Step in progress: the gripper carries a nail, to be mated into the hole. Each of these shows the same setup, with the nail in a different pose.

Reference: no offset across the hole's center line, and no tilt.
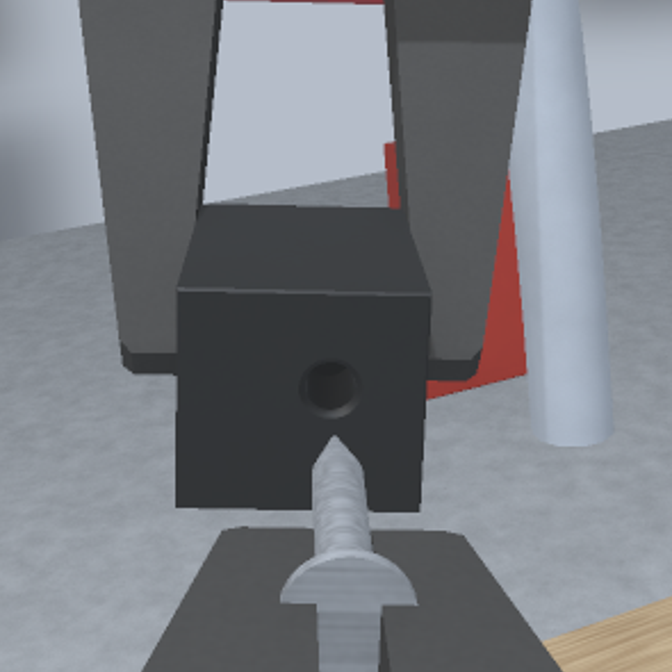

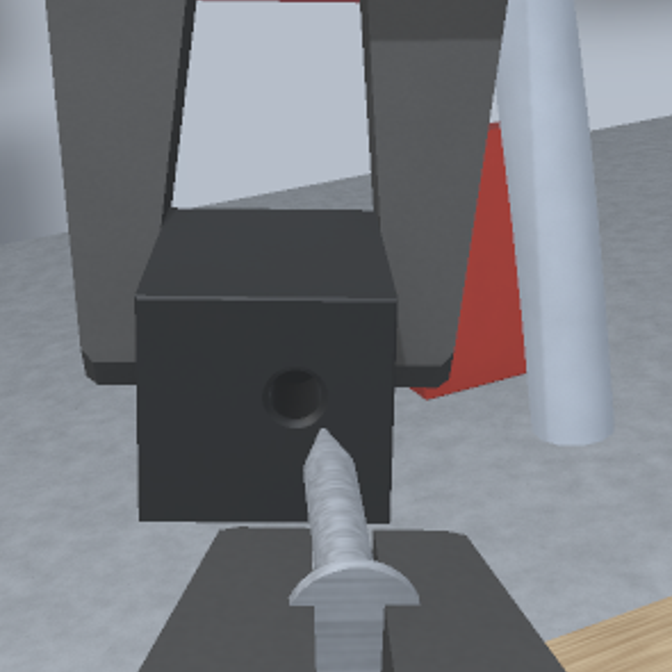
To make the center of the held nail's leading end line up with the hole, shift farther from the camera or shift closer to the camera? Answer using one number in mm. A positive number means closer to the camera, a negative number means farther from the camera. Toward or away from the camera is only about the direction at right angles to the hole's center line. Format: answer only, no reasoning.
-0.3
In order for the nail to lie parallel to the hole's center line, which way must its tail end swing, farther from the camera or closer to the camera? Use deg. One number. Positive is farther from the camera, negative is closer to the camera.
-3
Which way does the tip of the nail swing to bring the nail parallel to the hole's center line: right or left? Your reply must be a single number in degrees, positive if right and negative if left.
3
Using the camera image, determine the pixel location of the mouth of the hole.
[295, 397]
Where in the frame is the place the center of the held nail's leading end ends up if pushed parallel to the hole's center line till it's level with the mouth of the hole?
[321, 393]

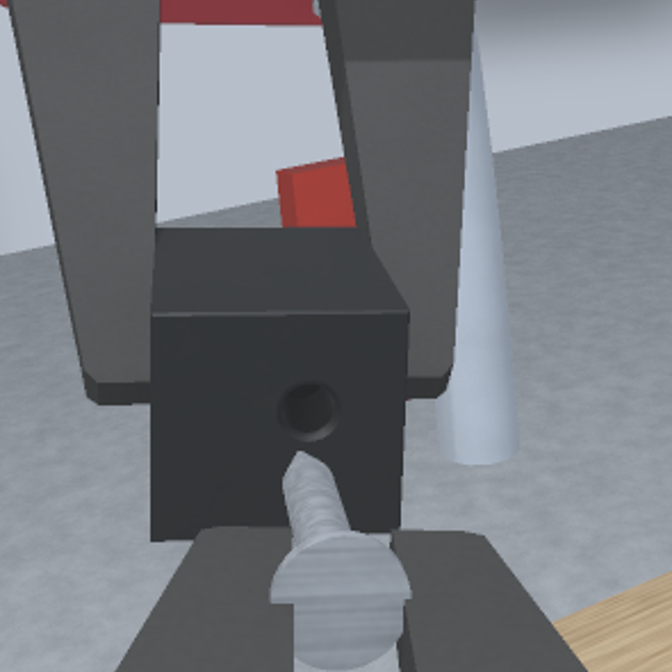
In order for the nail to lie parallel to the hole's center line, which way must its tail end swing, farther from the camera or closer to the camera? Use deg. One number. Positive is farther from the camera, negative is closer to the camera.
4
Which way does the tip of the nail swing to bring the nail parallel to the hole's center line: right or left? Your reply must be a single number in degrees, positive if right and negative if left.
1
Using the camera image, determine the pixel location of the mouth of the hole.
[309, 411]
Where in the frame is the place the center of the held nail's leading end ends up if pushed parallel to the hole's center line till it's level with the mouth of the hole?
[291, 415]

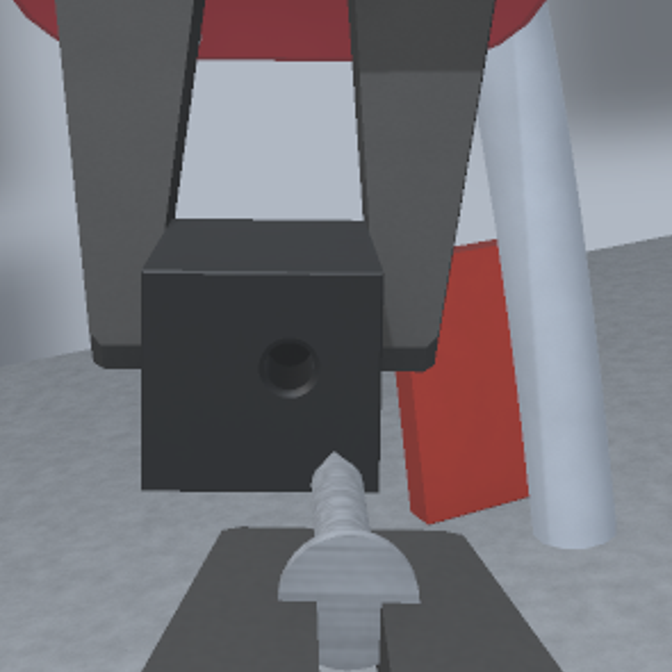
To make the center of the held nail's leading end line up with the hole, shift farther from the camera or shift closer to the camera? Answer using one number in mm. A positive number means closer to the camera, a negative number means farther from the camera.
3.5
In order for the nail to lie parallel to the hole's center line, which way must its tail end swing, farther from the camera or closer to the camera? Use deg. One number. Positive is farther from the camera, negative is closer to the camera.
0
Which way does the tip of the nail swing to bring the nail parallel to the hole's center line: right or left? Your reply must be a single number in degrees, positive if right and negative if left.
0
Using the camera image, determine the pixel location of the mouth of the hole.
[289, 368]
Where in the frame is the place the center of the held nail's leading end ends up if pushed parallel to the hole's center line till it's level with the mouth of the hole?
[328, 398]

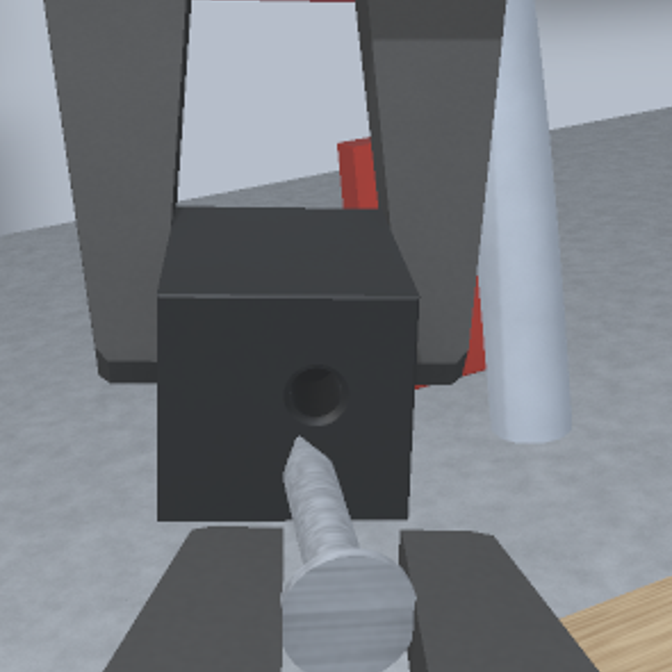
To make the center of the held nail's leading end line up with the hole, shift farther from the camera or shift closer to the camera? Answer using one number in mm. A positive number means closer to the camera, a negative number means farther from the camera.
0.4
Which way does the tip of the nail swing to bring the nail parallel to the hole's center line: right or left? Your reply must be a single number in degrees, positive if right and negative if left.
5
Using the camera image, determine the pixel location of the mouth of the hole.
[316, 395]
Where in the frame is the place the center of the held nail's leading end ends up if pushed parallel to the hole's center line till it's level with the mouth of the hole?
[295, 401]

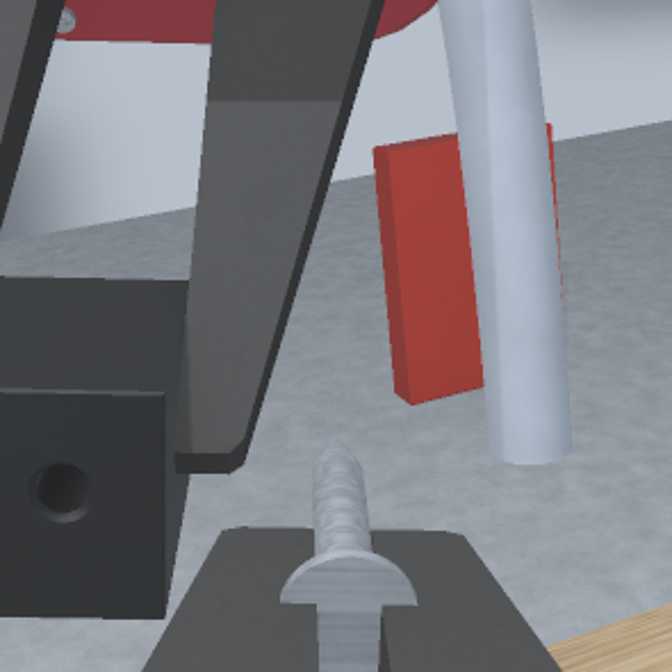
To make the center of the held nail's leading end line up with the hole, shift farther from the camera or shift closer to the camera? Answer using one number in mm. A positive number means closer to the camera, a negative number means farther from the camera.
-10.9
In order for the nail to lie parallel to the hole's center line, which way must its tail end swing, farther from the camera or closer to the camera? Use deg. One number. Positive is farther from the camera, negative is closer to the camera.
0
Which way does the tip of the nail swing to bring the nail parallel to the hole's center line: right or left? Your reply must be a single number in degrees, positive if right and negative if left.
0
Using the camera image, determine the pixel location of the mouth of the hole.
[61, 491]
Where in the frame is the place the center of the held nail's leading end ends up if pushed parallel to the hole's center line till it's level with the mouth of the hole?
[333, 425]

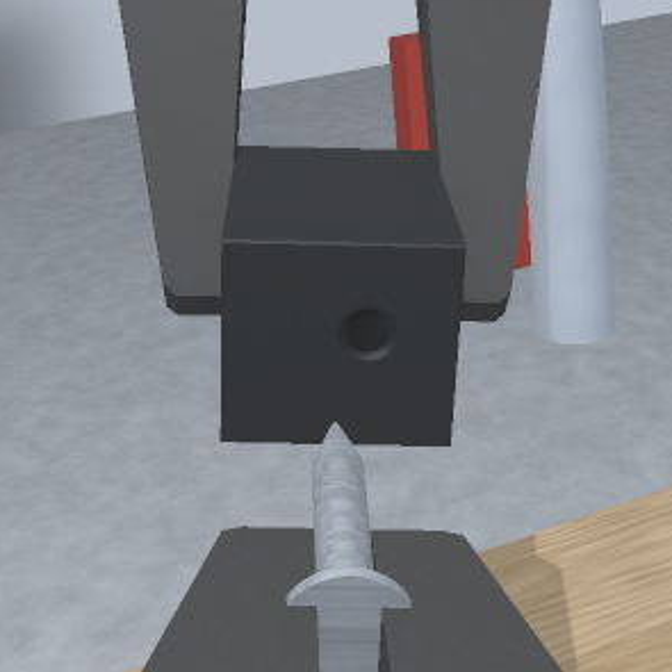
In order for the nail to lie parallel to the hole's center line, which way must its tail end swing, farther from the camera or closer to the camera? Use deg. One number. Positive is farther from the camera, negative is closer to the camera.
0
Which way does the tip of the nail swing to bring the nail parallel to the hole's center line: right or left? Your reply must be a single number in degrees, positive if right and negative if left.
0
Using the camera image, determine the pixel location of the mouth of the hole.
[368, 333]
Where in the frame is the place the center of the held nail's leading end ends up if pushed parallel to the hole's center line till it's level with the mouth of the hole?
[329, 333]

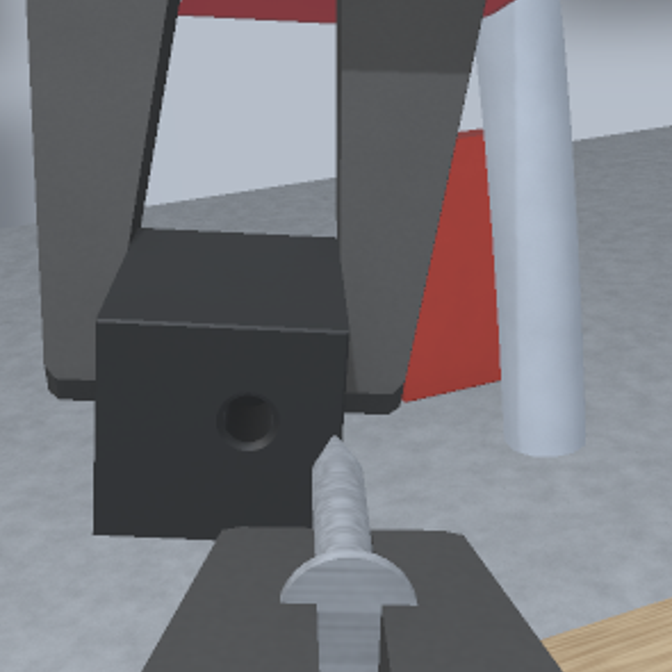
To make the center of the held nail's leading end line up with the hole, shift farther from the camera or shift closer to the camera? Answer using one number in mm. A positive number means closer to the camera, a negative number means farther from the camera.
-3.9
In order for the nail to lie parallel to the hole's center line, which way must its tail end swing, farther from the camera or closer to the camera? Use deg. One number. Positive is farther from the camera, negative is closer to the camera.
0
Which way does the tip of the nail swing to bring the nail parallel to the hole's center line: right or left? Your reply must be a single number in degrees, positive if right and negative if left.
0
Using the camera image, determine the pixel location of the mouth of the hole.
[247, 421]
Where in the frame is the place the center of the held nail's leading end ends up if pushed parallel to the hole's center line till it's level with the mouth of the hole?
[330, 386]
